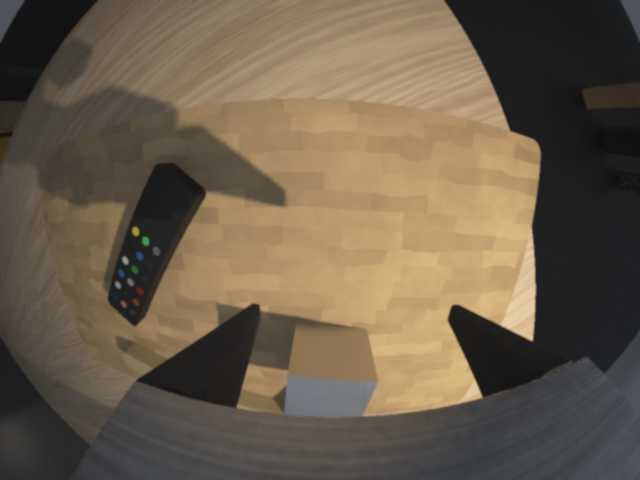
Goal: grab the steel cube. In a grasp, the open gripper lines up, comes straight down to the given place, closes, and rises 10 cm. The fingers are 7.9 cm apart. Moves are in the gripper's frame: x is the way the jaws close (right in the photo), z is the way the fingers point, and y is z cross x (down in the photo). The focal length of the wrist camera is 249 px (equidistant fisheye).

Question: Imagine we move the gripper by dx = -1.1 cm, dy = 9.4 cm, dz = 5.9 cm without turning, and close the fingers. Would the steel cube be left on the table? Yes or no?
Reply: No
